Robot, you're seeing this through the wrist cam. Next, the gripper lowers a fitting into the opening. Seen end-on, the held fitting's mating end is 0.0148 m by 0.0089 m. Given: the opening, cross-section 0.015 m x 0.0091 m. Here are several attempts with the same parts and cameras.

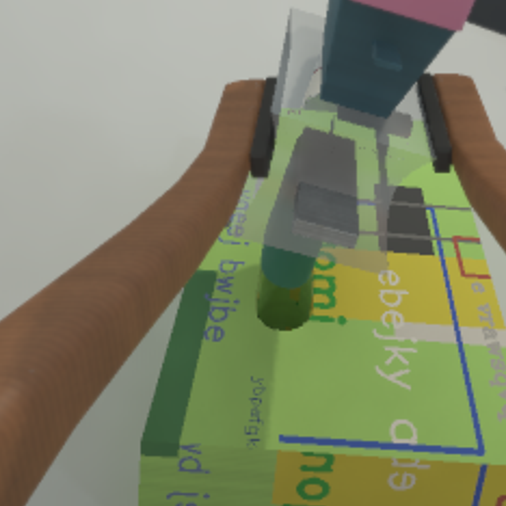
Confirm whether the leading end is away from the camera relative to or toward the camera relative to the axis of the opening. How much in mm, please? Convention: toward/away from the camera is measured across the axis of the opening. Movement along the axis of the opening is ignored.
away, 2.0 mm

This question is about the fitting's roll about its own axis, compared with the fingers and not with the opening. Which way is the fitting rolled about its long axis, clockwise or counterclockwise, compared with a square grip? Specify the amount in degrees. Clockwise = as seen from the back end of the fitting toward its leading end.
0°

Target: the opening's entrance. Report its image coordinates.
[285, 289]

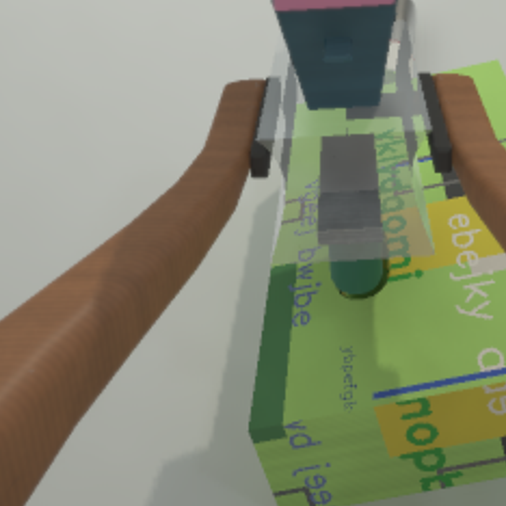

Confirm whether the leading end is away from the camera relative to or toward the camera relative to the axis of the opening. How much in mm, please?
toward, 1.6 mm

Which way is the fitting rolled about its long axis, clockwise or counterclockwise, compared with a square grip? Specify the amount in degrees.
0°

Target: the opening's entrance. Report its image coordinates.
[362, 260]

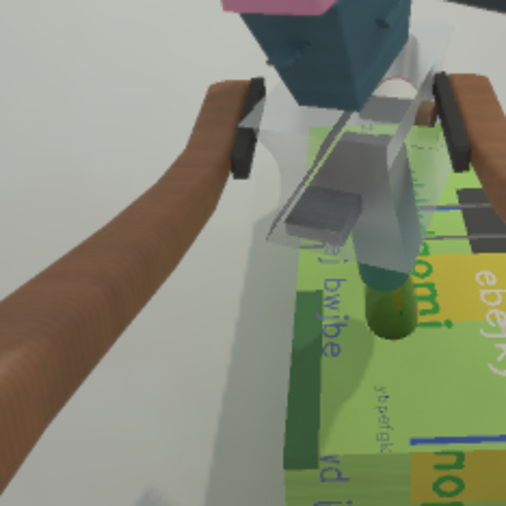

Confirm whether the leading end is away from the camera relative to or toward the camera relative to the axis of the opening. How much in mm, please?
toward, 1.6 mm

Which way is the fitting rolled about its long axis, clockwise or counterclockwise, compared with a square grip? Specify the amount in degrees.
clockwise, 25°

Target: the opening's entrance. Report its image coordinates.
[390, 300]

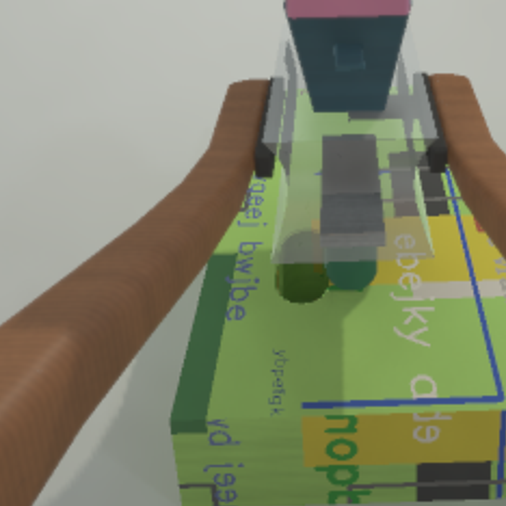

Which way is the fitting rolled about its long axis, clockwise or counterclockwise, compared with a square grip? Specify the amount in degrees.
0°

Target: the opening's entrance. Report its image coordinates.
[304, 263]

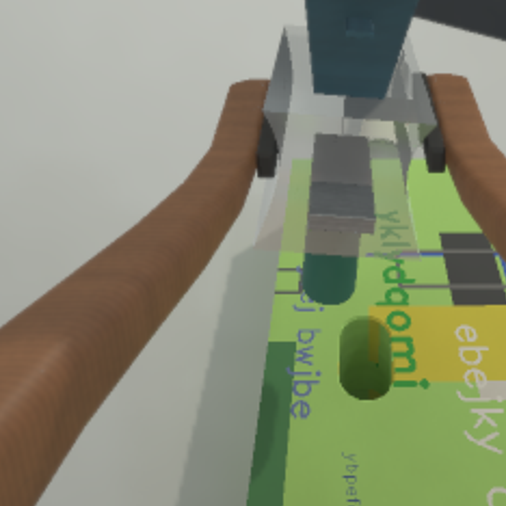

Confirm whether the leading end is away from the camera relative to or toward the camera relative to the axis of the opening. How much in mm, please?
away, 0.8 mm

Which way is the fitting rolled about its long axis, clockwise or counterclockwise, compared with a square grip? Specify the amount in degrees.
0°

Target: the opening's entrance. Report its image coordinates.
[365, 355]

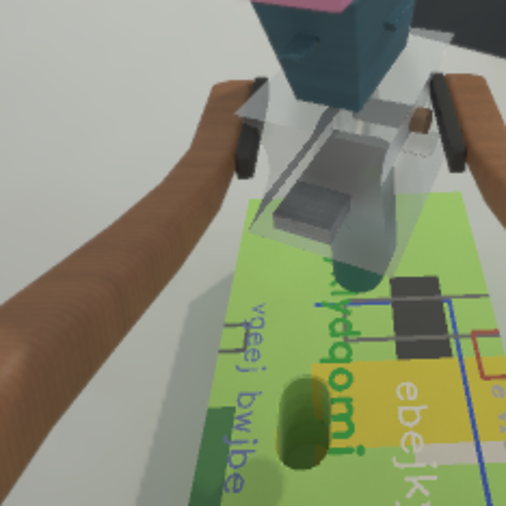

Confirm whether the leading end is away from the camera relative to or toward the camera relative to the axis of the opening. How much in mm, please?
away, 7.1 mm

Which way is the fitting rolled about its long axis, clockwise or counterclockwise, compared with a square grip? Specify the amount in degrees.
clockwise, 24°

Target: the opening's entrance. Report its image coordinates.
[303, 419]

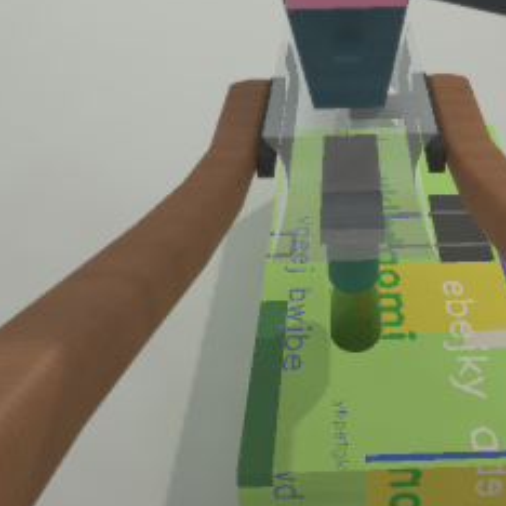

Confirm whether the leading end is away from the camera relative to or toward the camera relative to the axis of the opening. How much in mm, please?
0.0 mm

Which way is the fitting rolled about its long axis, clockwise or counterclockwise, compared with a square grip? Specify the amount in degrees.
0°

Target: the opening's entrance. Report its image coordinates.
[354, 310]
